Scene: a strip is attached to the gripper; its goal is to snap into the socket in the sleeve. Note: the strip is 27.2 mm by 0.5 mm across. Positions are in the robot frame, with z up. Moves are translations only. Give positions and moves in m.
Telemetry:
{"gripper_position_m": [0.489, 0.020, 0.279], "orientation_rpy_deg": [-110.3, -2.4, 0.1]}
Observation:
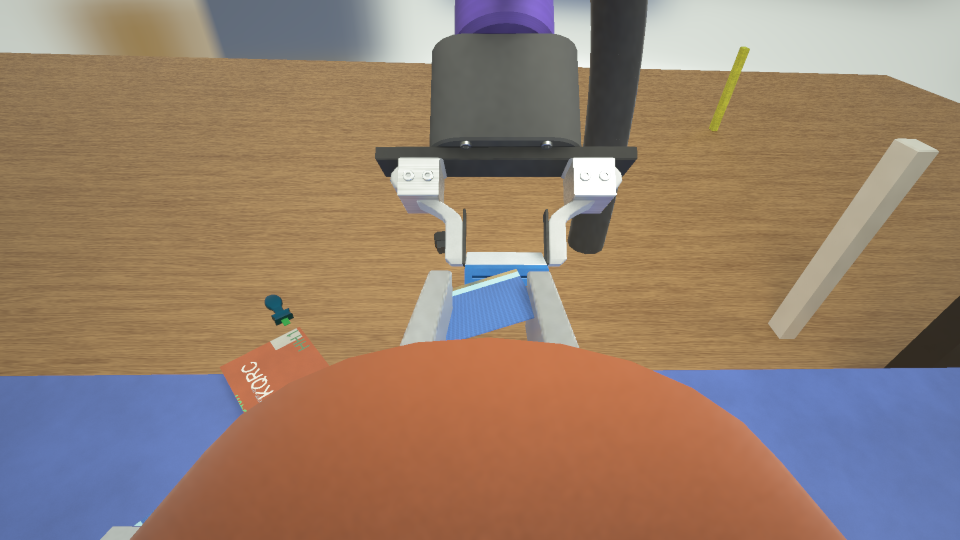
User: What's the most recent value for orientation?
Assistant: [-110.3, -2.4, 0.1]

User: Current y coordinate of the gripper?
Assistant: 0.020

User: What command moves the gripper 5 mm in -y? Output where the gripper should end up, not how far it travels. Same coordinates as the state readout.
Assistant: [0.489, 0.015, 0.279]
